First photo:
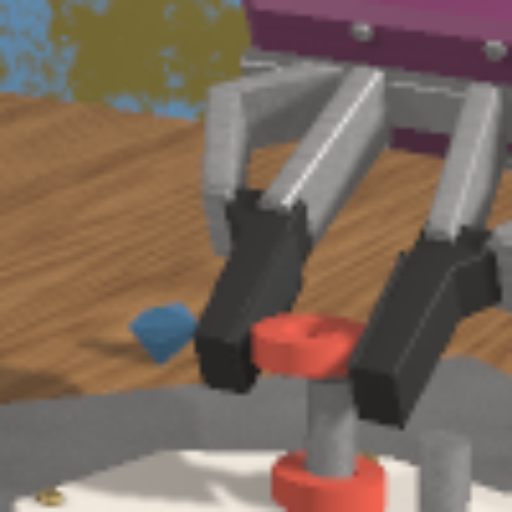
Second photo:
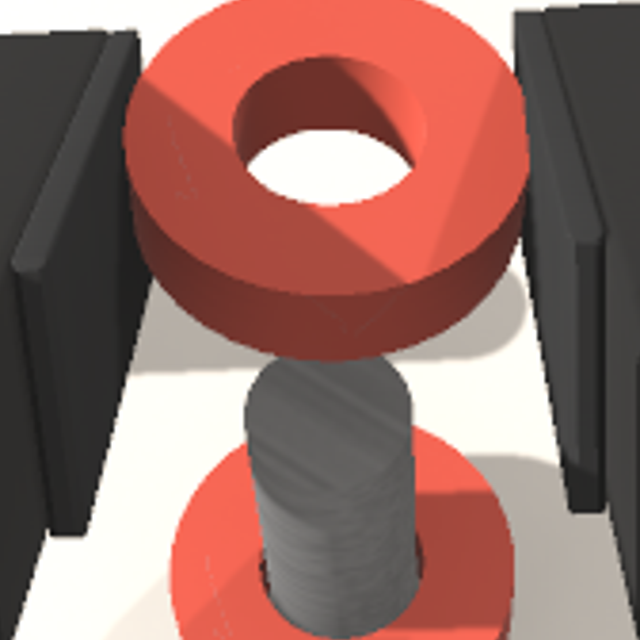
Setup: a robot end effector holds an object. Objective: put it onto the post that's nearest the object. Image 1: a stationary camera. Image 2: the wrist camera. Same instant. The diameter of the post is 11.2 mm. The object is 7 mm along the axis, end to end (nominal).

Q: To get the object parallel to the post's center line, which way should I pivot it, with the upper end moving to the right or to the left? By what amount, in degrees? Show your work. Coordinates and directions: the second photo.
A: Bottom at x=328, y=200
10 mm back along its center line: x=329, y=100
If it were straight, that would be at x=321, y=101
The difference has a component of 8.4 px to the right
At about 16.05 px/mm, that's 8.4 / 16.05 = 0.5 mm
Its upper end leans asin(0.5 / 10) = 3° that way, so its bottom points to the left
=> left, 3°
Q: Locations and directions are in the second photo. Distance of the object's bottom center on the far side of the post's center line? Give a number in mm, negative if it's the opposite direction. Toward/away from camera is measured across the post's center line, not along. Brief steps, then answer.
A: The second photo: bottom at x=328, y=200, post at x=328, y=412
The first photo: bottom at x=311, y=361, post at x=332, y=377
Let g be the gap along the axis, d the offset away from the second photo's camera, and s the offset to the right in the second photo
s ≈ 1.2 mm
In the second photo it looks 13.9 mm out along the axis: 0.52 g + 0.86 d - 0.01 s = 13.9
In the first photo it looks 3.1 mm out along the axis: 0.96 g - 0.28 d + 0.09 s = 3.1
Solving: g = 6.7 mm, d = 12.1 mm
=> 12.1
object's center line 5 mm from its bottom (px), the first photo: x=310, y=339
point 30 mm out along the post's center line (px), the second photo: x=301, y=114
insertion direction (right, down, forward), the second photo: [0.02, 0.61, 0.79]
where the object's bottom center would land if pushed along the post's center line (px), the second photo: x=333, y=259
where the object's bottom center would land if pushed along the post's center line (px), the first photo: x=310, y=390
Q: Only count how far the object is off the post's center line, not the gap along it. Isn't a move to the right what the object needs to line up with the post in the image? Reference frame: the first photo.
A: Yes
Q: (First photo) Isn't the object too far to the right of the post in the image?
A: No
